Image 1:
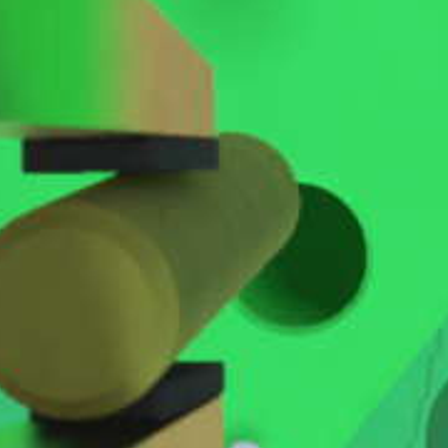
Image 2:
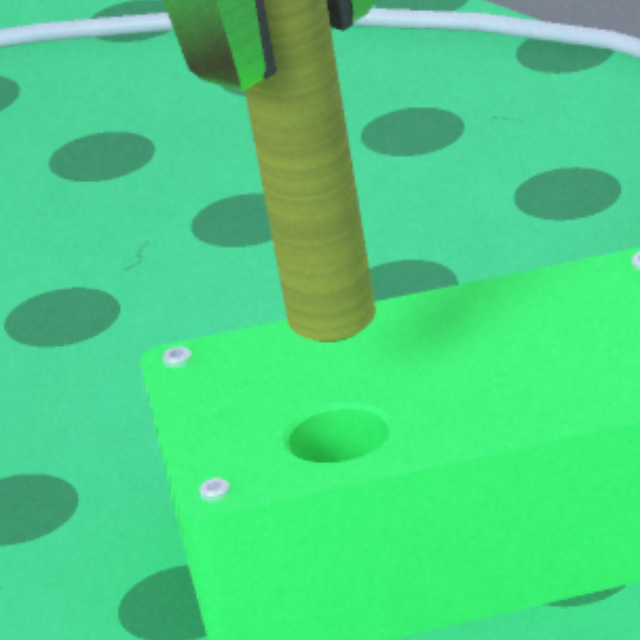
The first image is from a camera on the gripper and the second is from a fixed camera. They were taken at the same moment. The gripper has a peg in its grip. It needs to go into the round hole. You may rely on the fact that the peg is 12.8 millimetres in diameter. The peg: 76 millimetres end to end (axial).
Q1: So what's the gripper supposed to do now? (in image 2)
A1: Swing the peg's back end 6 deg farther from the camera, pivoting on its leading end. Shift the peg 2.2 mm left and 6.2 mm closer to the camera. Then slide it straight in.

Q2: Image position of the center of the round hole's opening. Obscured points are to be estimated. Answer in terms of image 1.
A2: (293, 255)

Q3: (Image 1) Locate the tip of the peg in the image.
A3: (233, 199)

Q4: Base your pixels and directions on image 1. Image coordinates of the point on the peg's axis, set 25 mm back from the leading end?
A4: (194, 226)

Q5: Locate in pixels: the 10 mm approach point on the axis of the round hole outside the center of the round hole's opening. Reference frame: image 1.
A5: (274, 259)

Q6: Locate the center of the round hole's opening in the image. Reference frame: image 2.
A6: (337, 431)

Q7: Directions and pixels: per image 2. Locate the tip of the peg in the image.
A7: (332, 321)

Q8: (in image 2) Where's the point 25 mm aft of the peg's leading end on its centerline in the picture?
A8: (308, 178)

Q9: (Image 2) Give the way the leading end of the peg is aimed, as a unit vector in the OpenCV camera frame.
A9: [0.00, 0.73, 0.68]

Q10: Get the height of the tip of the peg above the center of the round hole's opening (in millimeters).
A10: 15.0

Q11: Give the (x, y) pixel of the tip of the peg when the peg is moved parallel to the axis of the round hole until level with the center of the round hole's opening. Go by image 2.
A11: (348, 407)

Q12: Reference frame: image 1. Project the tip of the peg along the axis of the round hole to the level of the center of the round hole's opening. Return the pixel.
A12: (264, 196)

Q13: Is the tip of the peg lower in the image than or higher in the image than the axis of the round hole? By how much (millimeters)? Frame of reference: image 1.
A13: 5.8 mm higher

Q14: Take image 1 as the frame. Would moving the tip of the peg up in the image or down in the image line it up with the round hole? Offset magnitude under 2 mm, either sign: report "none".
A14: down
